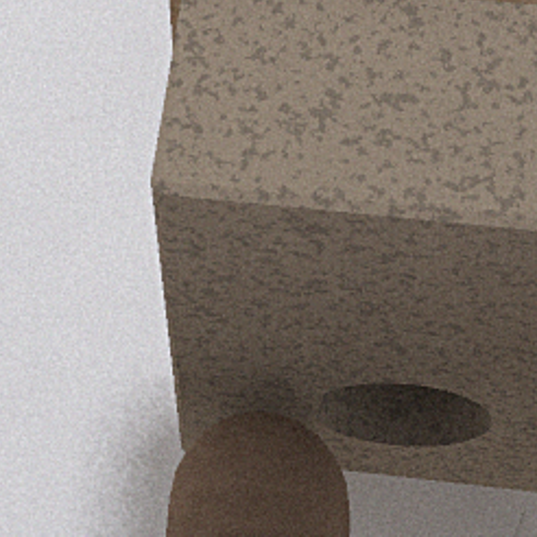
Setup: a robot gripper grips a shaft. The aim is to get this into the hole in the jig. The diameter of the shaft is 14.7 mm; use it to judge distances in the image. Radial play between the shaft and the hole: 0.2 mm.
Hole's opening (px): (400, 416)
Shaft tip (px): (263, 416)
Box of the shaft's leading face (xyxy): [246, 411, 281, 421]
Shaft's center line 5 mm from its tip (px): (260, 477)
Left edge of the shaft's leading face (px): (246, 415)
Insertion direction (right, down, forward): [0.11, -0.79, 0.60]
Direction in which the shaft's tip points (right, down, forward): [0.07, -0.82, 0.56]
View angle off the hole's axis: 70.8°
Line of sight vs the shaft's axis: 74.2°
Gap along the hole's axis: 1.2 mm
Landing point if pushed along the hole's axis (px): (265, 402)
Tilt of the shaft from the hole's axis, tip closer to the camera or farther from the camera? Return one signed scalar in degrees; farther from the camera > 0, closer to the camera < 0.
-3.0
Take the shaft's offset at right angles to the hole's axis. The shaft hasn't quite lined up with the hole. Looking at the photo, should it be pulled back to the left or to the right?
It should be pulled back to the right.
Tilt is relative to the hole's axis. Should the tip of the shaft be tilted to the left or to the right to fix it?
The tip should be tilted to the right.
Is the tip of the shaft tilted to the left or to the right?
The tip is tilted to the left.
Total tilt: 3.7°
